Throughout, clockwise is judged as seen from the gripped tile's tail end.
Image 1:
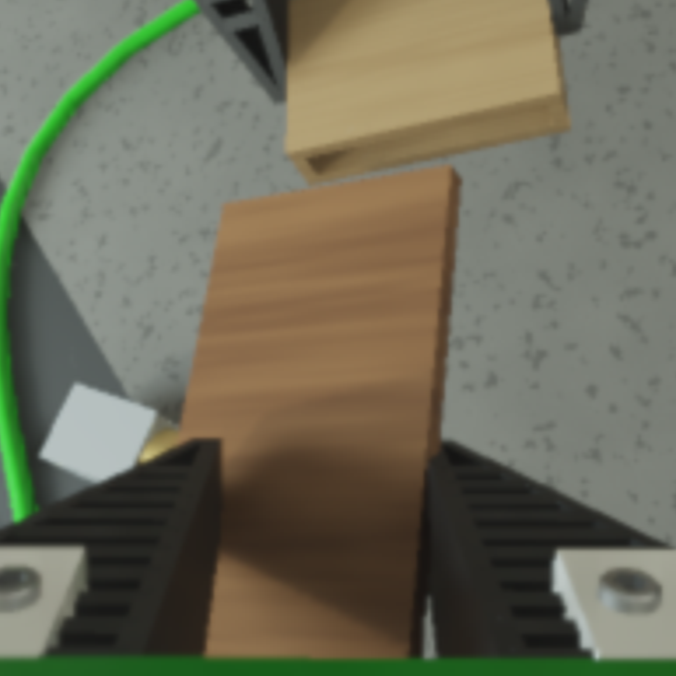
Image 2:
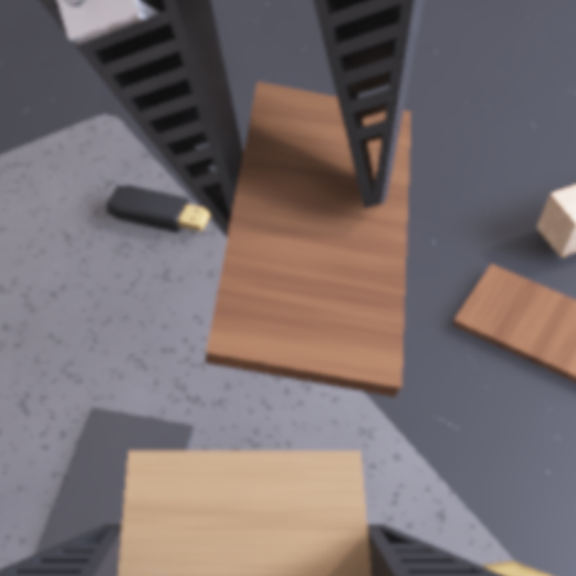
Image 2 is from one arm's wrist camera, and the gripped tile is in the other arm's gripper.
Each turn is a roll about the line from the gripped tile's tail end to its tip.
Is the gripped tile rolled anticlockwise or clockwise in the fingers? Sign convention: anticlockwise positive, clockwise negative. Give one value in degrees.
29
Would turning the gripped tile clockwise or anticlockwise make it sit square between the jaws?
Clockwise
